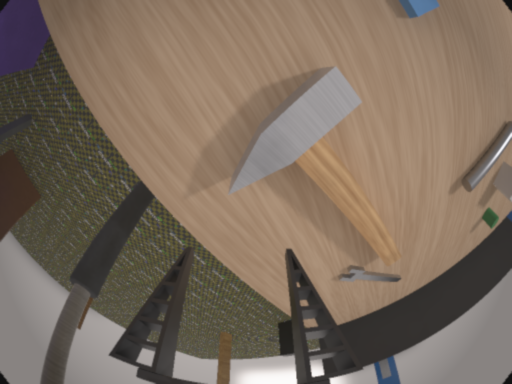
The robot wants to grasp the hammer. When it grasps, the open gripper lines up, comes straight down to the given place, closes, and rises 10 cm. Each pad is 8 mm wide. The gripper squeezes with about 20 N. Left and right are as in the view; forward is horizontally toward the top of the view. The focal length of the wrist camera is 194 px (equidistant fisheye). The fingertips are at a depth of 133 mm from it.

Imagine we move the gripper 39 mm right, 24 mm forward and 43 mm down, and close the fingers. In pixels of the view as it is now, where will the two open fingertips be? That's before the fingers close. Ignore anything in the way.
(246, 190) and (326, 191)

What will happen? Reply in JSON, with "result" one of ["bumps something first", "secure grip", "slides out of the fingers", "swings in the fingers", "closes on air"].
{"result": "bumps something first"}

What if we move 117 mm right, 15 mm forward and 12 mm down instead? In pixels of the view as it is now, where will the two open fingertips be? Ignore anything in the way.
(349, 222) and (409, 218)

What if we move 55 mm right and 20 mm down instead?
(267, 232) and (345, 230)
